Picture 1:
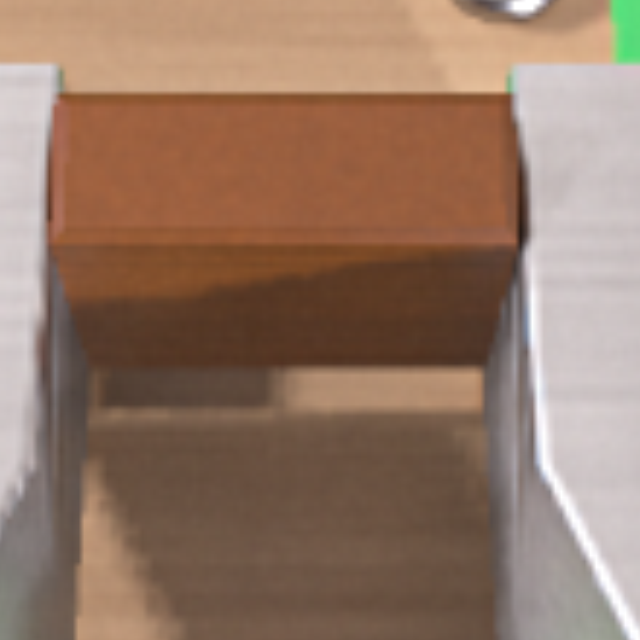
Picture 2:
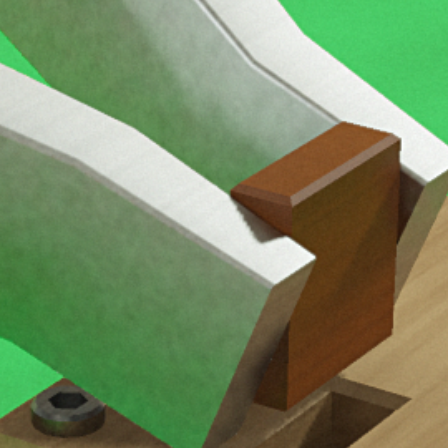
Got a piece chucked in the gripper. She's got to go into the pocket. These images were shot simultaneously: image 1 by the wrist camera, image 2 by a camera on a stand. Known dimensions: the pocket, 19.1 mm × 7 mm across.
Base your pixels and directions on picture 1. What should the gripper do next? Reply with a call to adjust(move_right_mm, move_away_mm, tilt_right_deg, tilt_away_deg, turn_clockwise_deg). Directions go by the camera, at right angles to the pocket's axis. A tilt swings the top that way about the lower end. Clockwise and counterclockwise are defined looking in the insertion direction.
adjust(0.2, 0.3, 0, 0, 0)
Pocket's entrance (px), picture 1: (291, 336)
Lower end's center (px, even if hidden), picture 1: (287, 307)
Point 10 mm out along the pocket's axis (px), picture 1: (292, 278)
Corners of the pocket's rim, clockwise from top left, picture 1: (98, 267), (485, 267), (487, 405), (95, 405)
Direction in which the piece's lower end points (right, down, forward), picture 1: [0.01, 0.27, 0.96]
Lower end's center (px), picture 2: (311, 368)
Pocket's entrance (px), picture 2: (311, 430)
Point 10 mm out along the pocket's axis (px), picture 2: (313, 332)
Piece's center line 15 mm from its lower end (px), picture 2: (315, 215)
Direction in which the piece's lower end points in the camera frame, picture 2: [0.00, 0.85, 0.52]
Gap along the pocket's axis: 6.2 mm
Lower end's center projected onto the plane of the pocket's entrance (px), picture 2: (309, 428)
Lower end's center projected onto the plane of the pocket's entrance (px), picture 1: (287, 342)
